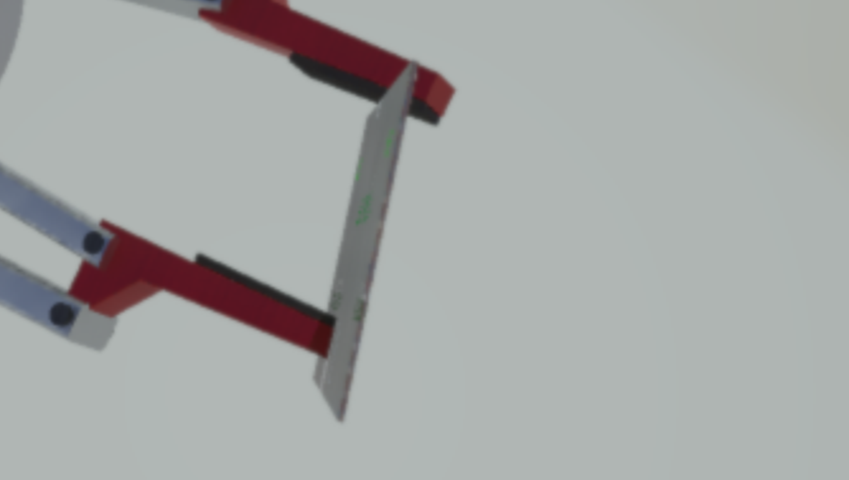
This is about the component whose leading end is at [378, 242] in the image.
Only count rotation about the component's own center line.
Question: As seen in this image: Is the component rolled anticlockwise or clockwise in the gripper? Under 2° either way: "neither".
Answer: Anticlockwise
